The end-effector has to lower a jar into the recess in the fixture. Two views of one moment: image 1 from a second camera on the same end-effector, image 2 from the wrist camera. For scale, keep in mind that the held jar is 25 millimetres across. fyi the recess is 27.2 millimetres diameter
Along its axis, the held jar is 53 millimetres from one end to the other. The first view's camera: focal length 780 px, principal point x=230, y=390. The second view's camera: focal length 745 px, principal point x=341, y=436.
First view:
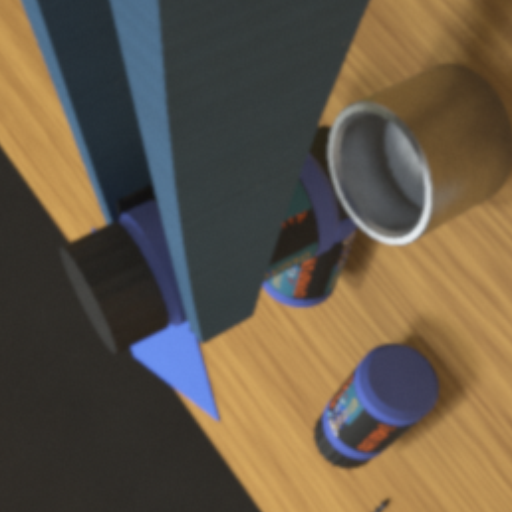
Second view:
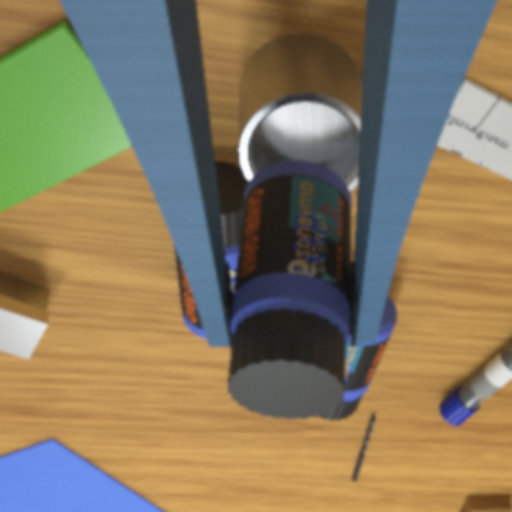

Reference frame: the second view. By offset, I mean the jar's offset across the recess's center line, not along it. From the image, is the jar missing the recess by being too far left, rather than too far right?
Yes

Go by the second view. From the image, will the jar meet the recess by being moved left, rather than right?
No

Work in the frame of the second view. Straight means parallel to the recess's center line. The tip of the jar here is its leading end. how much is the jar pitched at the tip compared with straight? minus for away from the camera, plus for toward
+6.2°

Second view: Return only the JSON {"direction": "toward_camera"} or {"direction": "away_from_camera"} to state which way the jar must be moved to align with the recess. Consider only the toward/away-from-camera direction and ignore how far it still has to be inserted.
{"direction": "away_from_camera"}

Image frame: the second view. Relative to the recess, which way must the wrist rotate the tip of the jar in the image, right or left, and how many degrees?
Left, 5.6 degrees
